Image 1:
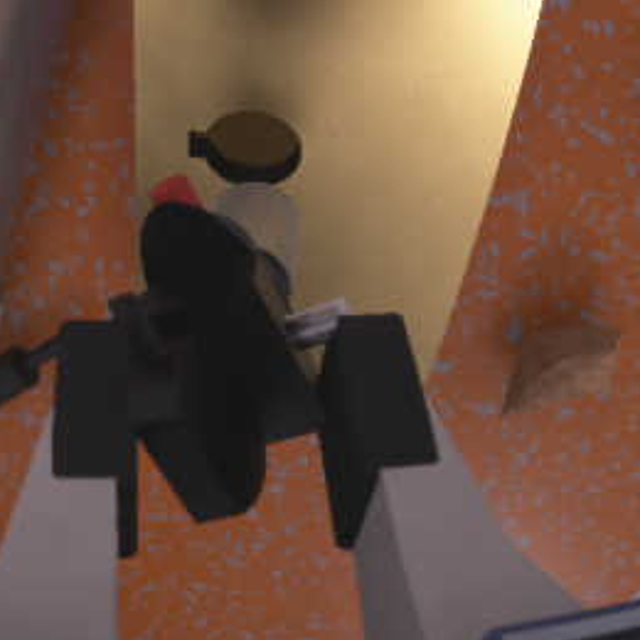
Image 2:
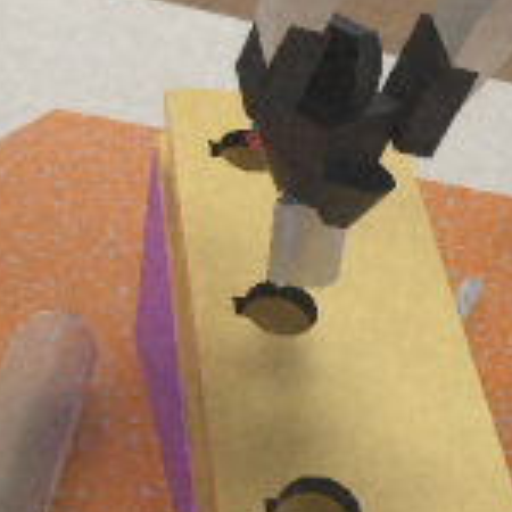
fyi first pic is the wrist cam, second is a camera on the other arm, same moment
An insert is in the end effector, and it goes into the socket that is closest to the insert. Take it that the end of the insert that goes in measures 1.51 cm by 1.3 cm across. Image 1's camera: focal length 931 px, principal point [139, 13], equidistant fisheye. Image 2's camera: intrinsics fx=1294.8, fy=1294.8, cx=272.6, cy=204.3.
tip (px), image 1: [256, 221]
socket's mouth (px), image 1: [251, 150]
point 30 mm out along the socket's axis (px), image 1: [228, 303]
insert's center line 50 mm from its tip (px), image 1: [187, 472]
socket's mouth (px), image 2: [281, 307]
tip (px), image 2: [305, 271]
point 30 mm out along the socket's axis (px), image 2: [313, 195]
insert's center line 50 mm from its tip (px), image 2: [338, 21]
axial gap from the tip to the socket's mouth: 12.6 mm
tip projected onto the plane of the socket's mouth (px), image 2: [292, 316]
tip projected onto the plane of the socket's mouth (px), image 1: [263, 162]
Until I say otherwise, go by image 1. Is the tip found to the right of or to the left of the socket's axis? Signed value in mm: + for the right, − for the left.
2.0
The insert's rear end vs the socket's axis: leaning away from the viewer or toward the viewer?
toward
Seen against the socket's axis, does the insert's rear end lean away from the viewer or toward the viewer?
toward
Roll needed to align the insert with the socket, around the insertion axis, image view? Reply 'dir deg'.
cw 31
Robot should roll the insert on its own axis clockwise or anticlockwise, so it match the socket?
clockwise
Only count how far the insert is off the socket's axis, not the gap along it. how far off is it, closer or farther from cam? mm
farther, 2.1 mm
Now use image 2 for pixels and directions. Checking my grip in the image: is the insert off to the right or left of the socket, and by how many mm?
Right, 2.6 mm
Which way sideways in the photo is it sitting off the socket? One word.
right
